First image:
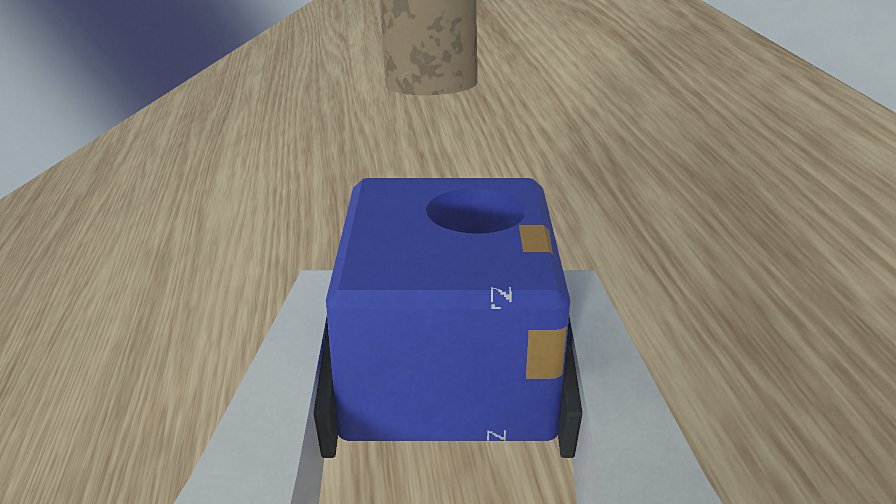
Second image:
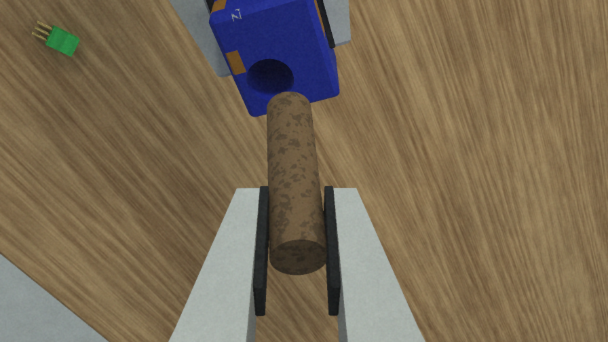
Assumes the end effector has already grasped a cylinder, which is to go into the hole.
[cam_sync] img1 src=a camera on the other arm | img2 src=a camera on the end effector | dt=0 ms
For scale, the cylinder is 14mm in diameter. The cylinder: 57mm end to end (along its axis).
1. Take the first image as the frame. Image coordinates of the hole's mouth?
[475, 209]

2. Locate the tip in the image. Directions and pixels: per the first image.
[431, 83]

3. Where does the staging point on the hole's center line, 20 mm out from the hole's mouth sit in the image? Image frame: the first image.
[478, 93]

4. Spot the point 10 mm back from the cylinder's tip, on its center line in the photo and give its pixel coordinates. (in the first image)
[428, 15]

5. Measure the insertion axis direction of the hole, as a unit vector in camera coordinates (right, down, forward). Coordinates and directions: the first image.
[0.00, 0.87, 0.50]

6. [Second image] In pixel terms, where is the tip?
[288, 109]

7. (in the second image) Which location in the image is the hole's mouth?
[270, 80]

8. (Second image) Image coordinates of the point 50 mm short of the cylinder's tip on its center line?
[297, 234]

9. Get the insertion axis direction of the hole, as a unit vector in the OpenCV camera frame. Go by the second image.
[-0.01, -0.65, 0.76]

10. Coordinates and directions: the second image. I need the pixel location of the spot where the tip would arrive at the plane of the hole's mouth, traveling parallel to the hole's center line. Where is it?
[289, 73]

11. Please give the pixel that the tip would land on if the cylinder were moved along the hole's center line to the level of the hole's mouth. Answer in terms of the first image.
[432, 210]

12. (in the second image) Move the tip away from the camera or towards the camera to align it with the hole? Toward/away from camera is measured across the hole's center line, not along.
Away

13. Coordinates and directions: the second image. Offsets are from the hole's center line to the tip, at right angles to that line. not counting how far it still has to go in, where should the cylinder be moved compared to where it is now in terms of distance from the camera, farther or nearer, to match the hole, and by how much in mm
farther, 3 mm

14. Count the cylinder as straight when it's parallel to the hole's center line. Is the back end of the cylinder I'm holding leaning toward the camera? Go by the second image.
No.

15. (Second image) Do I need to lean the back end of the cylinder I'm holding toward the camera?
Yes.

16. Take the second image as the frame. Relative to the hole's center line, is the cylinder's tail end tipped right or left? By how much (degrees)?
Right, 3.1°

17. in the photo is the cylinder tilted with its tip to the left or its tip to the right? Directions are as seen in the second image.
left

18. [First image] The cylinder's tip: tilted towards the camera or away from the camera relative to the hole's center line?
Towards
